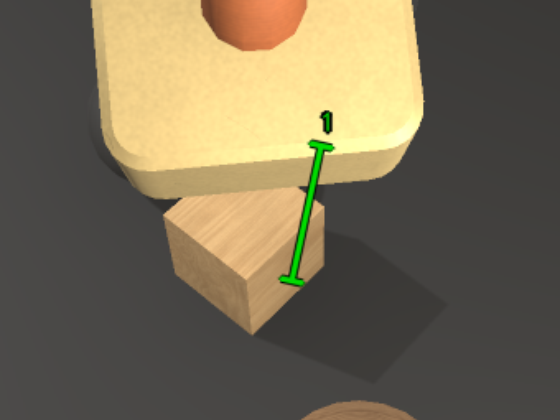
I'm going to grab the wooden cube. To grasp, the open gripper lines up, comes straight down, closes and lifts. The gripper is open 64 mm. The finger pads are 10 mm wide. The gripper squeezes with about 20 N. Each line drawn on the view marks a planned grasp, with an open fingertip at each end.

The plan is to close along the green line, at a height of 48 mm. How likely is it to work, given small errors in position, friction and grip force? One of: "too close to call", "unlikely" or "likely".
unlikely
